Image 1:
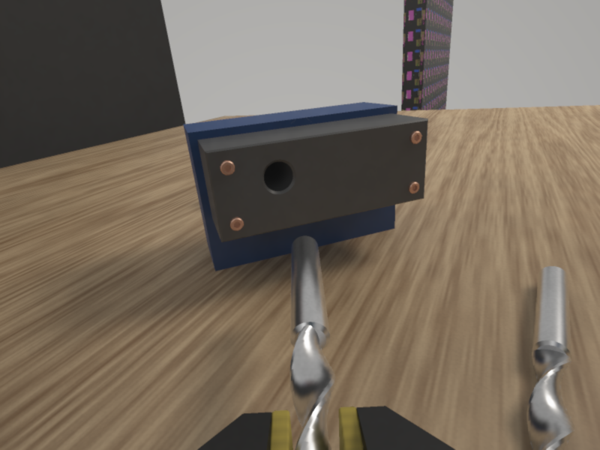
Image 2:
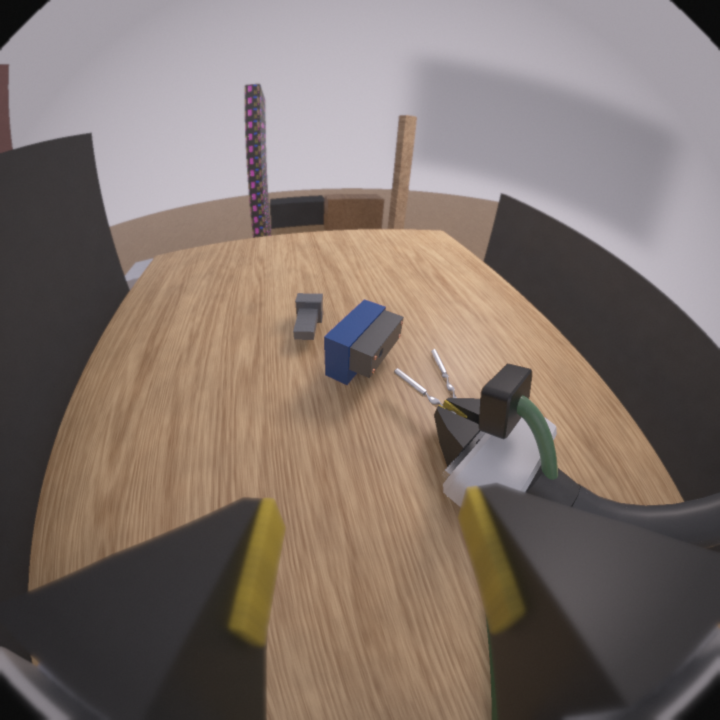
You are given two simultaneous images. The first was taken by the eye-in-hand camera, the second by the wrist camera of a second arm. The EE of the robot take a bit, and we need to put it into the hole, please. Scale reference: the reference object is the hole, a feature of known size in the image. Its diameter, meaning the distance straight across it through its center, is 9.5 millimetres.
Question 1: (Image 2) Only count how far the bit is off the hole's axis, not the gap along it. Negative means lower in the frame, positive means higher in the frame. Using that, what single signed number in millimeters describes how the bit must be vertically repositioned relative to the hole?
+11.3 mm
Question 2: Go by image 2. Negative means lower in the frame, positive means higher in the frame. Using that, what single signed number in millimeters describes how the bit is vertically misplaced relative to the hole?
-11.3 mm
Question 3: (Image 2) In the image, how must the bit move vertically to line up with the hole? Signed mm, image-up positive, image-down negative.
+11.3 mm
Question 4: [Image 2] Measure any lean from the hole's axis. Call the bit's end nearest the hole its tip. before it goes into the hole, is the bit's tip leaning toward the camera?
no
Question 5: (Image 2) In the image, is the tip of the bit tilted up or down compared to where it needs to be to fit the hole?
up
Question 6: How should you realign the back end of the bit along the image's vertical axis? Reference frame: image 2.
Tilt it up
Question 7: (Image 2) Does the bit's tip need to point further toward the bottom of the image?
Yes
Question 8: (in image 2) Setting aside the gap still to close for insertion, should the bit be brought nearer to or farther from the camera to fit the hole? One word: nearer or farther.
nearer
